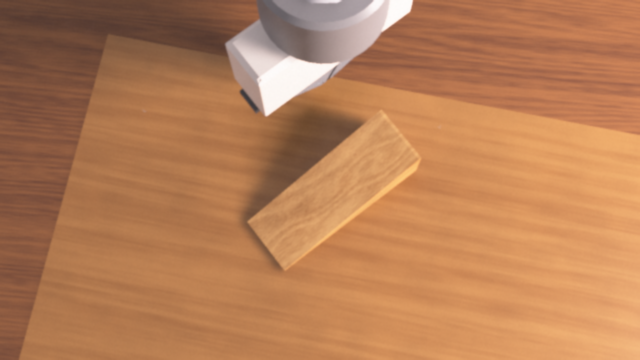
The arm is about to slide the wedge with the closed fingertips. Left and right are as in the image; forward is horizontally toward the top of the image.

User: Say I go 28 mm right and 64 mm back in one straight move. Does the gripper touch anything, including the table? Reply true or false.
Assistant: true
